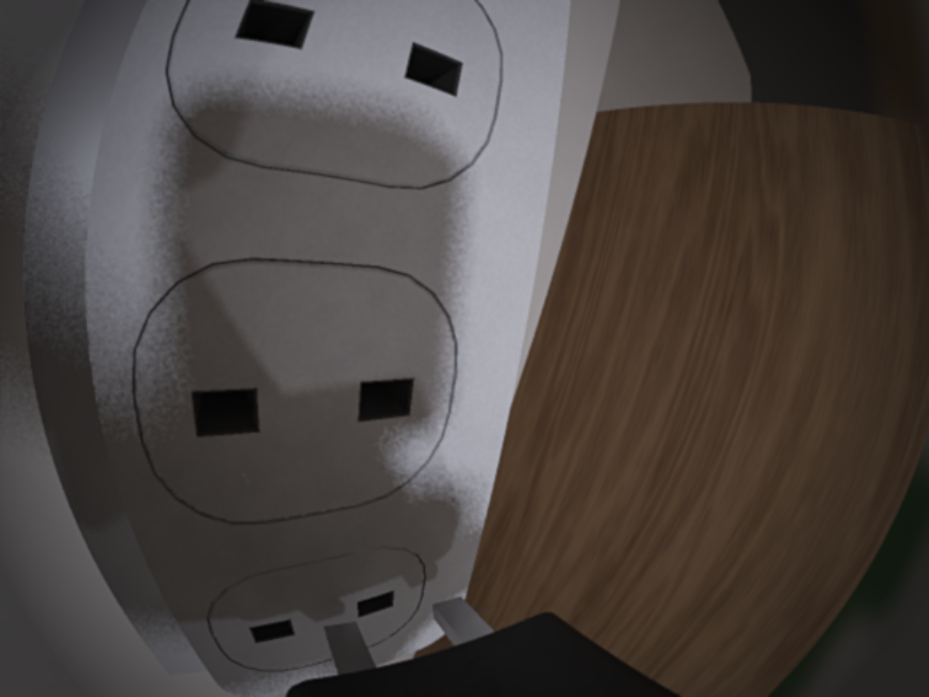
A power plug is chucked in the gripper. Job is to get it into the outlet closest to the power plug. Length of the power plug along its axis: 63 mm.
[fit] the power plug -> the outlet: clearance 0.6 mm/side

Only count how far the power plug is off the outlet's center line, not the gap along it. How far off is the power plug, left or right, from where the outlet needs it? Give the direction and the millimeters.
12.3 mm right

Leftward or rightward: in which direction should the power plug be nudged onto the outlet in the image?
Leftward

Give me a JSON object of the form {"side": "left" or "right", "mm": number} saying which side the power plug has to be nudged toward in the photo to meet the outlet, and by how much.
{"side": "left", "mm": 12.3}

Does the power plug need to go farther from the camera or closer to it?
Closer to the camera, by 2.7 mm.

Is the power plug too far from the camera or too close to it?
Too far from the camera, by 2.7 mm.

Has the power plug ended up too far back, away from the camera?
Yes

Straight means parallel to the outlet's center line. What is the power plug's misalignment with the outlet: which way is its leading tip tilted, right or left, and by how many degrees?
Right, 5 degrees

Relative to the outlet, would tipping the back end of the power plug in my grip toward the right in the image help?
Yes

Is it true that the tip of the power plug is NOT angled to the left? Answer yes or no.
yes

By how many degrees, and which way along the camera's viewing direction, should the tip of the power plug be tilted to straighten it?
18° toward the camera
